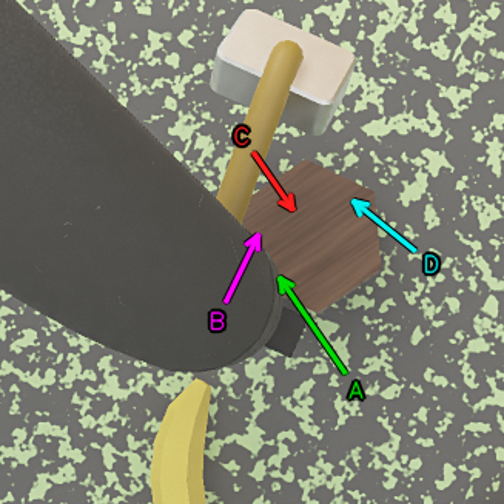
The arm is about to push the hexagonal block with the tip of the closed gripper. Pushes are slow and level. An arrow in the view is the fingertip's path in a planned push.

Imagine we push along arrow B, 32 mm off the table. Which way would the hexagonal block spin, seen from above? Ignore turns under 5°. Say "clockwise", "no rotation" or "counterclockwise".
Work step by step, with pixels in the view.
The push goes from [226, 301] to [257, 235].
In the view, it goes mostly up.
The center of mass is at [312, 238].
The push's line passes left of the center of mass.
Pushing up, left of the center of mass, turns it clockwise.
Answer: clockwise
